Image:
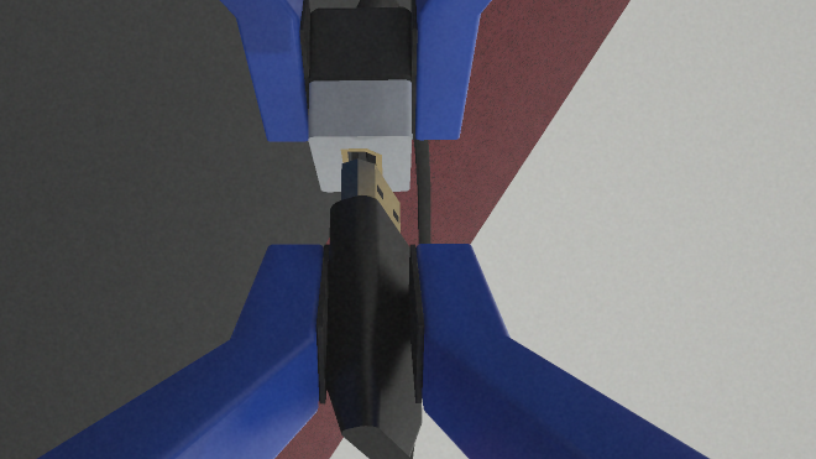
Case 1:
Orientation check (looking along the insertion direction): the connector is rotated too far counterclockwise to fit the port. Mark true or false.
True
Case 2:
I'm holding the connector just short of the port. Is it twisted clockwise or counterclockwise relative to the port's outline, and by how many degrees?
Counterclockwise, 22 degrees.
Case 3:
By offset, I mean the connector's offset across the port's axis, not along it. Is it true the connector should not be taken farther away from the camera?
No
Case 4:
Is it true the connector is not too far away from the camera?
Yes
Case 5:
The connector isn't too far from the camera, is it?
No, it isn't.
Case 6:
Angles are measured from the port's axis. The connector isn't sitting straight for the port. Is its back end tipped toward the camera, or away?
Toward
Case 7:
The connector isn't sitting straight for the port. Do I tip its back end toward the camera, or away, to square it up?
Away
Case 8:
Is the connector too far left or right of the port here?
right
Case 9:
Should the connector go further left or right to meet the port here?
left
